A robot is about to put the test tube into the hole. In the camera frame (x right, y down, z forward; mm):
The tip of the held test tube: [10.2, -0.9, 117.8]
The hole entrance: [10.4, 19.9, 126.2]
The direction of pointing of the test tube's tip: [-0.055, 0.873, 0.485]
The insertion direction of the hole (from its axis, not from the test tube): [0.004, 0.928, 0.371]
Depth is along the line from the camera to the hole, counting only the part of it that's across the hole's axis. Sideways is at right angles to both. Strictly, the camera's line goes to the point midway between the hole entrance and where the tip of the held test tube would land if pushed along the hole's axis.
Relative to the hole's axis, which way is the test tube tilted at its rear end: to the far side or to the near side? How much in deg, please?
7° to the near side
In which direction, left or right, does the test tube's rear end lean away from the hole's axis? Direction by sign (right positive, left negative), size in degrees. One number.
4
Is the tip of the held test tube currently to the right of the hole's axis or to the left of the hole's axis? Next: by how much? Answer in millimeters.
0.1 mm left
